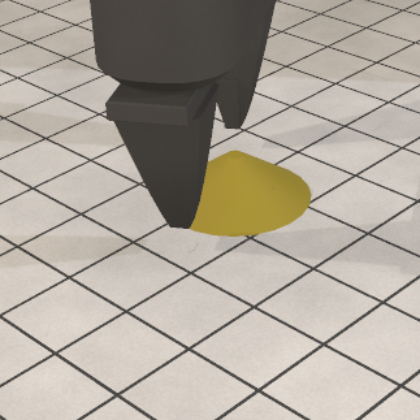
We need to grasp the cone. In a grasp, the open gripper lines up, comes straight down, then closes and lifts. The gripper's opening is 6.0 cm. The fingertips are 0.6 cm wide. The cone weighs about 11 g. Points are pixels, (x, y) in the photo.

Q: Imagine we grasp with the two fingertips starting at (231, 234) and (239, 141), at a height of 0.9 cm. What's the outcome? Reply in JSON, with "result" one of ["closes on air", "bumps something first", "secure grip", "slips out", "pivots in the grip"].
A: {"result": "slips out"}
